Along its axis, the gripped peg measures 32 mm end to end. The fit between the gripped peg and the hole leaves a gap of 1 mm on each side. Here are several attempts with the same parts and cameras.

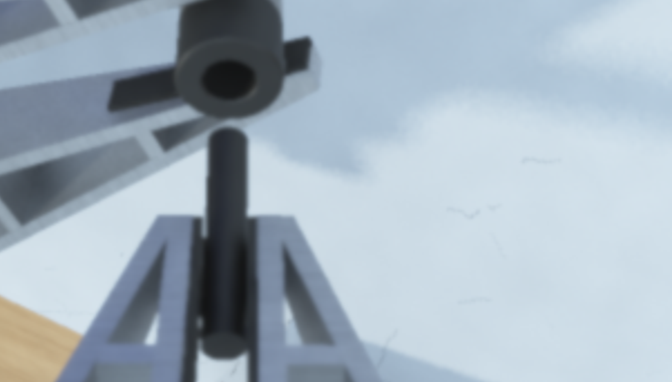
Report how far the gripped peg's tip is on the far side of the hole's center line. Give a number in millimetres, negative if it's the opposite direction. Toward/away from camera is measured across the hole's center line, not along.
0.0

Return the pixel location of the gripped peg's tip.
(228, 141)

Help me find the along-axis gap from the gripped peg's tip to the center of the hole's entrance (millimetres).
11.2 mm

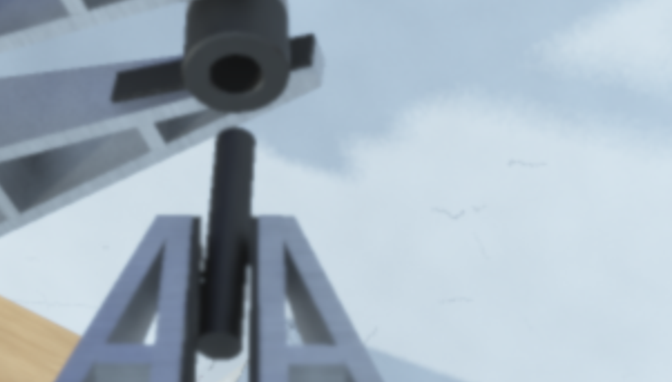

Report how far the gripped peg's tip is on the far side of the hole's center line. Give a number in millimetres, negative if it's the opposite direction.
-1.3

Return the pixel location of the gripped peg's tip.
(235, 141)

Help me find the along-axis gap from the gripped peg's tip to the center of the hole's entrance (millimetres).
13.9 mm

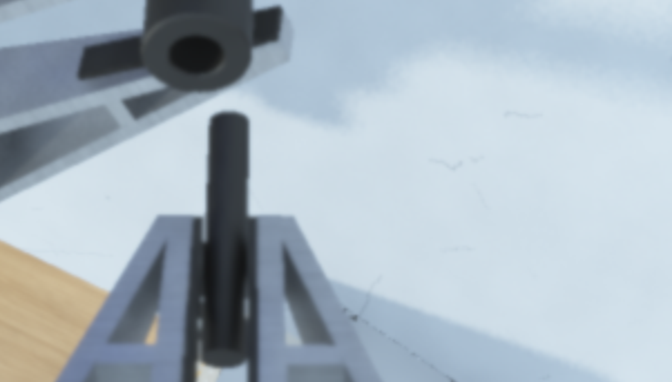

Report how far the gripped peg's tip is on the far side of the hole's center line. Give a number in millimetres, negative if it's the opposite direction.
-0.6

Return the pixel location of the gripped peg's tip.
(229, 122)

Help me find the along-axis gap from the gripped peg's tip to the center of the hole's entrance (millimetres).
11.9 mm
